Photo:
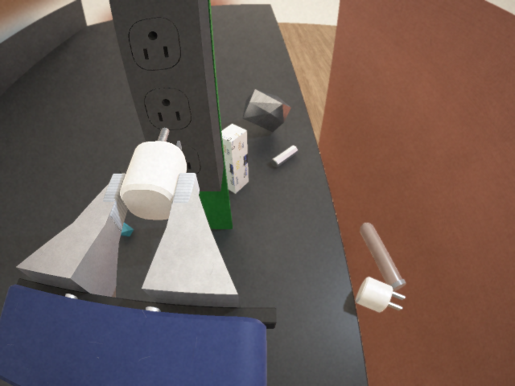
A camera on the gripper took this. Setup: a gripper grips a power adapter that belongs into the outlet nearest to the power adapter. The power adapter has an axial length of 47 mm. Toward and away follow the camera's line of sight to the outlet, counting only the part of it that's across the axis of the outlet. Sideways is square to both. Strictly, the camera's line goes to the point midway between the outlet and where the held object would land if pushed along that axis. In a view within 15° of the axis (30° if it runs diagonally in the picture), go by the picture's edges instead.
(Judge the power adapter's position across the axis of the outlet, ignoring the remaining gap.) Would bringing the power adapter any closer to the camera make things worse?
Yes

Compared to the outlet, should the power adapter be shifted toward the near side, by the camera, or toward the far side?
Toward the far side, 4.1 mm.

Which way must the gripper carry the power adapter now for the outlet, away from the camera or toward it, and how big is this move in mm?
Away from the camera, 4.1 mm.

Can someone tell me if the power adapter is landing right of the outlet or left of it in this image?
It's landing right of it.

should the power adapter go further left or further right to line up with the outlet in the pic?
further left

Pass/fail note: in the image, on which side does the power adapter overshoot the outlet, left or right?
Right

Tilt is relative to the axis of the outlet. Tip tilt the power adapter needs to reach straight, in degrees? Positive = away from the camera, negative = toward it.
+3°

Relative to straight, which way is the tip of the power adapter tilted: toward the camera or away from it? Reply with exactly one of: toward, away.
toward

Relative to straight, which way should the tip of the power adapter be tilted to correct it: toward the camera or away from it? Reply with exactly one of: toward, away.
away

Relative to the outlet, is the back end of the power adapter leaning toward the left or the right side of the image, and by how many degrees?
Toward the right side, 2 degrees

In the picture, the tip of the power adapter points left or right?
left

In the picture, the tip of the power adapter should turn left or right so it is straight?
right
